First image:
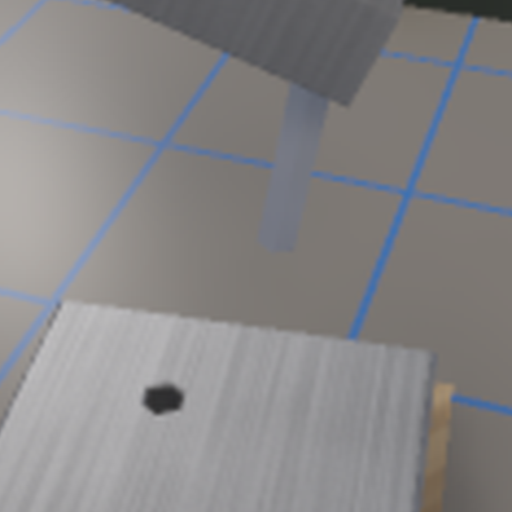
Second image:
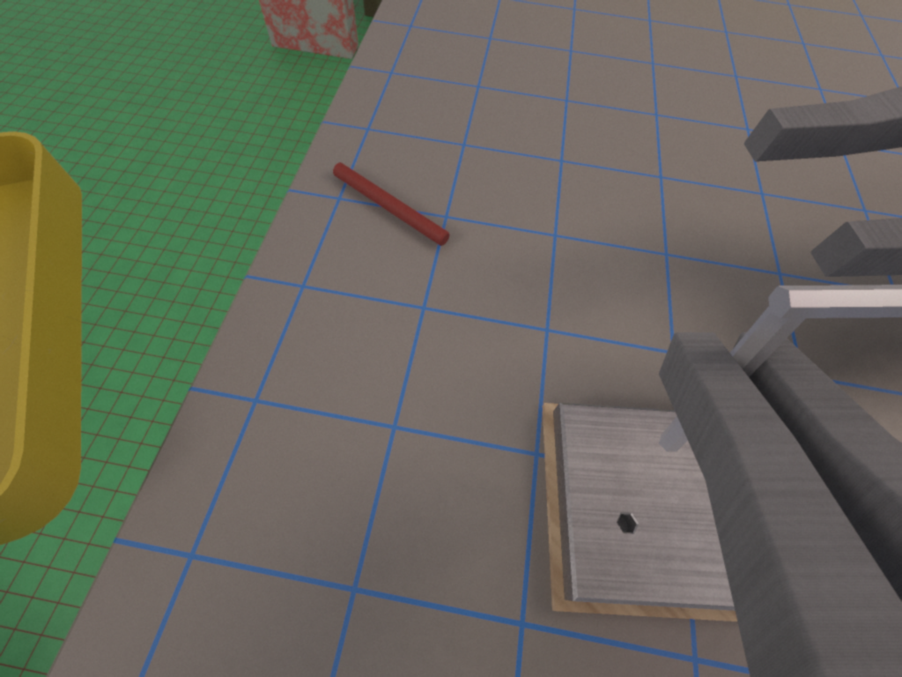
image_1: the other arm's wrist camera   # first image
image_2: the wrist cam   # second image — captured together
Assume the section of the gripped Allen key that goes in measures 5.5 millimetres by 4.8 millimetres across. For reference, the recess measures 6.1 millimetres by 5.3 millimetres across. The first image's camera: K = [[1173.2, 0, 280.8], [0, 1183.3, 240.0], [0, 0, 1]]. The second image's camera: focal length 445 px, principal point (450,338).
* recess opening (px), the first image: (163,397)
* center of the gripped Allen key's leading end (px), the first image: (276,241)
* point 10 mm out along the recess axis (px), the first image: (159,347)
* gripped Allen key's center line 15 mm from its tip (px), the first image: (298,141)
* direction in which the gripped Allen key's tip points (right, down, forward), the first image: [-0.18, 0.79, 0.58]
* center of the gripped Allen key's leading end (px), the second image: (668,443)
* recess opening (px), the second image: (627,523)
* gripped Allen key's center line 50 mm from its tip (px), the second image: (775,324)
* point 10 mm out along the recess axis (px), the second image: (641,519)
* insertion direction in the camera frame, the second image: [-0.05, 0.48, 0.88]
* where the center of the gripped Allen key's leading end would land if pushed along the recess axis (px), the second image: (622,469)
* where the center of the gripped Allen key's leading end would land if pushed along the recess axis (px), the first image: (272,416)
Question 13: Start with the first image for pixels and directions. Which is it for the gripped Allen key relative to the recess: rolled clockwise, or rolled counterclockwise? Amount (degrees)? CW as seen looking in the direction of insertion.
counterclockwise, 3.0°
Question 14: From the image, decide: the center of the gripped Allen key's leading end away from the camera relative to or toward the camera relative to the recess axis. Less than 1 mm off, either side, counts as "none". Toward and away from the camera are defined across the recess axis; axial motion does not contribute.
toward
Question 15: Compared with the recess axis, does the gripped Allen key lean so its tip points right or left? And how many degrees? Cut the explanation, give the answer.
left, 9.5°
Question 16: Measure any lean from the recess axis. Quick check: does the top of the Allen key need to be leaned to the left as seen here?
Yes.
